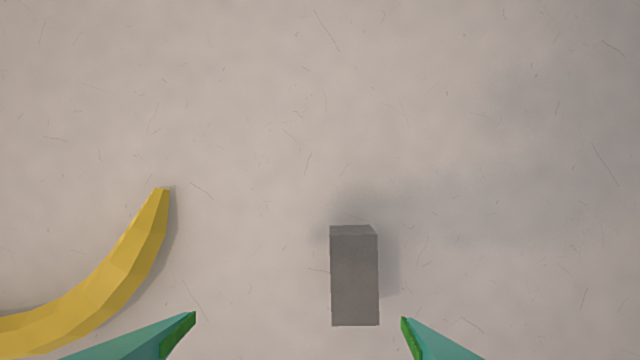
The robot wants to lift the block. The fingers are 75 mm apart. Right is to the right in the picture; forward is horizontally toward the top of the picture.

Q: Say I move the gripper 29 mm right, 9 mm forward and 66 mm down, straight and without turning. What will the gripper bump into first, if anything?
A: Nothing

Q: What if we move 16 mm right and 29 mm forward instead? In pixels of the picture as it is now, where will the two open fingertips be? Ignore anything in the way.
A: (238, 238) and (444, 242)

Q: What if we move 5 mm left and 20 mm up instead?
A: (156, 340) and (394, 347)

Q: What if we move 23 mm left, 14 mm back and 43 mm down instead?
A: (183, 310) and (336, 314)

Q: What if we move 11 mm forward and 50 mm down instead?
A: (232, 257) and (381, 260)

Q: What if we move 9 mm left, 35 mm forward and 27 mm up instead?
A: (130, 232) and (386, 237)

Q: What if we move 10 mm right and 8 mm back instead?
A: (223, 337) and (428, 343)
